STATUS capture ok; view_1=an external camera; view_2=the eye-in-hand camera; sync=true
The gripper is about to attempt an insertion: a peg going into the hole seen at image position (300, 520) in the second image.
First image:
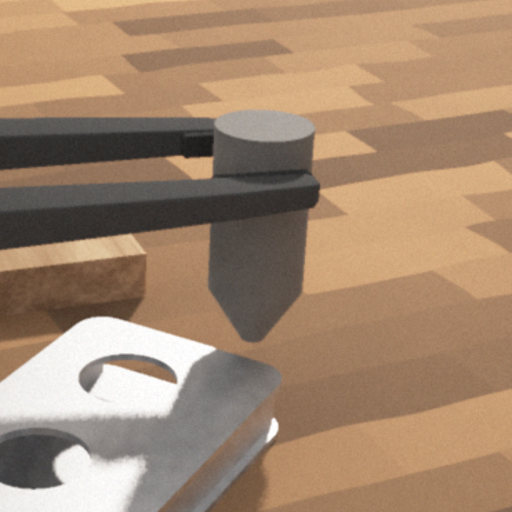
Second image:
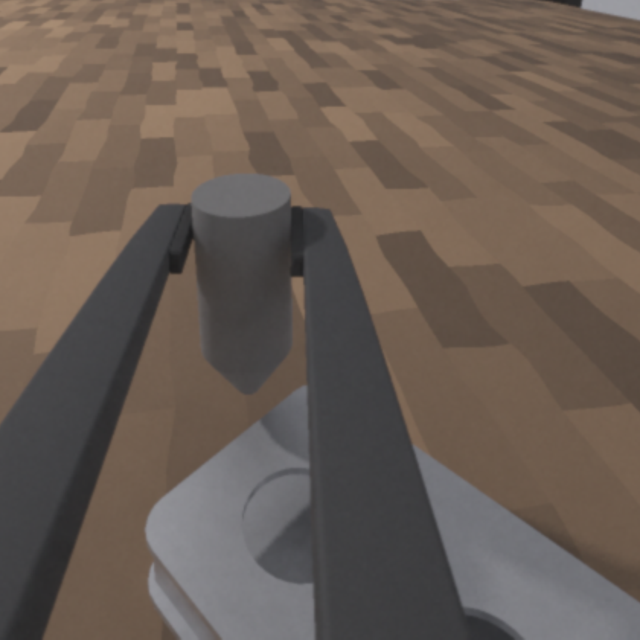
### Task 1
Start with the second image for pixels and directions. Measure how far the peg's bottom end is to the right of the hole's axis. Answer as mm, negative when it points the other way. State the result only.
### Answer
-11
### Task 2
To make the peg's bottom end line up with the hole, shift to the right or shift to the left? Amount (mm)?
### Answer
11 mm right
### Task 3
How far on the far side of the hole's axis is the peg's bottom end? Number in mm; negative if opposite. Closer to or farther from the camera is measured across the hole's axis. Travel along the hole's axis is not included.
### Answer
31
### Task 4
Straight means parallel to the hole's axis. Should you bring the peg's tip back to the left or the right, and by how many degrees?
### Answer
The left, 2°
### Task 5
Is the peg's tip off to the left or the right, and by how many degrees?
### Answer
The right, 2°
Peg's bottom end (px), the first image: [252, 337]
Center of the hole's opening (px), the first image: [128, 378]
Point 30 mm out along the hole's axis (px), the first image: [130, 247]
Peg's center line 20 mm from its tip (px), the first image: [257, 254]
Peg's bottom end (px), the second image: [248, 386]
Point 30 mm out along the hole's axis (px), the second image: [306, 381]
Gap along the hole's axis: 0 mm
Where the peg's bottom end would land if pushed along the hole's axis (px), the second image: [248, 387]
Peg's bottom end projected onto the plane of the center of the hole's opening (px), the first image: [252, 338]
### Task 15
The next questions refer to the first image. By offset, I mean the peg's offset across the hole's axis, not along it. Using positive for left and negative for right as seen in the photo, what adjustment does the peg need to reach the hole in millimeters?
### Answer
+26 mm
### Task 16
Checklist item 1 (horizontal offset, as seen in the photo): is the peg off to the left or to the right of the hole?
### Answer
Right
